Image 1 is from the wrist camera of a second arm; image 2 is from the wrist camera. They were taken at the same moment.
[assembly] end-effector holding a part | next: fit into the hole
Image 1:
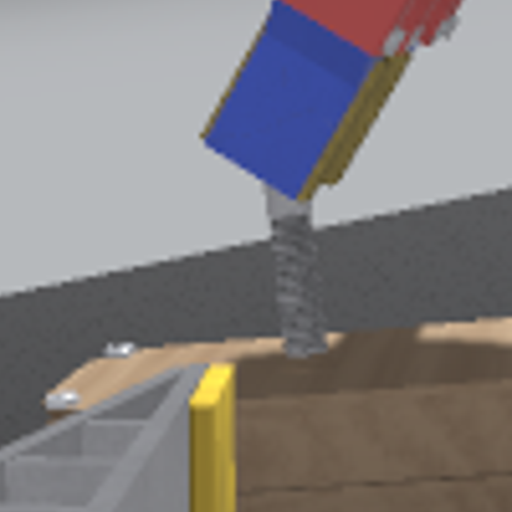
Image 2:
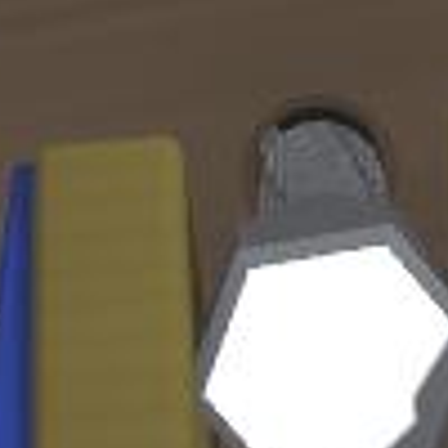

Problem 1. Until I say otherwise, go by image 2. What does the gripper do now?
It's lined up and straight, so slide it straight in.
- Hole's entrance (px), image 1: [307, 366]
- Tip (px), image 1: [305, 351]
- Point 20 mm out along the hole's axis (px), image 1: [294, 253]
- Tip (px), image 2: [320, 181]
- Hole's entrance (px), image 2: [319, 172]
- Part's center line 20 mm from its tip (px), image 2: [326, 245]
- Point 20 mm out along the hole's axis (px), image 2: [325, 234]
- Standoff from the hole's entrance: 2.7 mm
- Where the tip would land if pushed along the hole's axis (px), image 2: [319, 173]
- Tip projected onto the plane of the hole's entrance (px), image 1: [307, 366]
